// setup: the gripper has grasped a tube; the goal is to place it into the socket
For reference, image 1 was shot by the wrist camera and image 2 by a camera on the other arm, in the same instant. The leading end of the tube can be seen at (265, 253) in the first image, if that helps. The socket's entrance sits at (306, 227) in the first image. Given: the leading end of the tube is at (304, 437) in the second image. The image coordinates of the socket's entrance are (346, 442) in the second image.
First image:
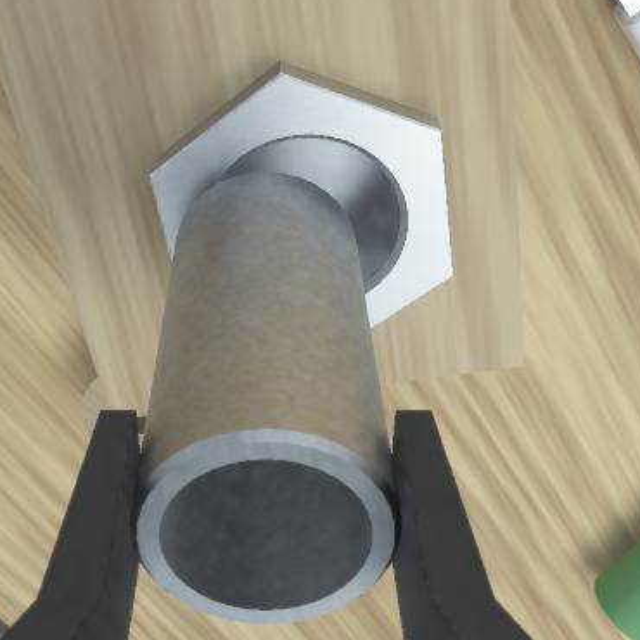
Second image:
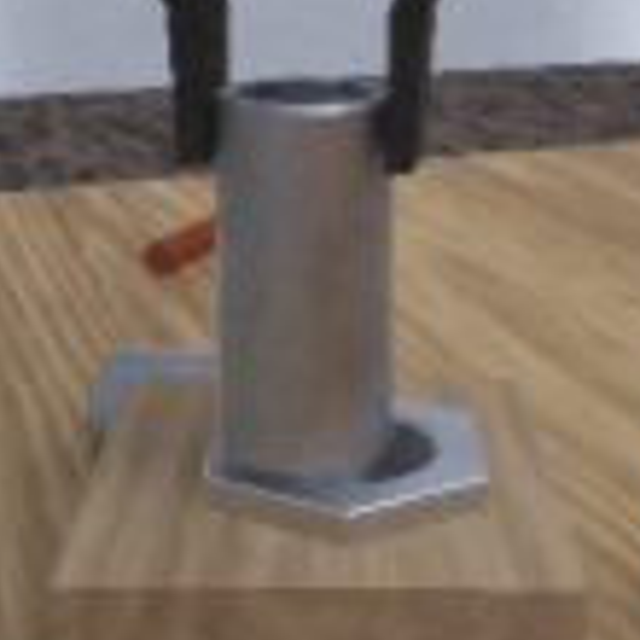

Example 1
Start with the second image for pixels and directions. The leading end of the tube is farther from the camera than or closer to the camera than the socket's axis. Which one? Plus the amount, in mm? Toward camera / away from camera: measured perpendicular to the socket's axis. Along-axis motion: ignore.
closer, 2.5 mm
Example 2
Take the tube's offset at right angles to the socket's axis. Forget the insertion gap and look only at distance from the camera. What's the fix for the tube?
Move it away from the camera.
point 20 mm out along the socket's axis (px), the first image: (311, 291)
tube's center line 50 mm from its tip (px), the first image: (265, 455)
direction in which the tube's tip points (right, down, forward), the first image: [0.00, -0.49, 0.87]
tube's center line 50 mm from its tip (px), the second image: (304, 167)
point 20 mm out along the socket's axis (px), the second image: (346, 337)
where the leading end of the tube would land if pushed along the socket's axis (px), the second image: (304, 448)
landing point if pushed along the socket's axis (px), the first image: (265, 246)
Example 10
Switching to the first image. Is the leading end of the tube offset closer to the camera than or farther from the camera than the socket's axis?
farther
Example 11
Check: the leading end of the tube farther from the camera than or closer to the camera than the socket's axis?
farther
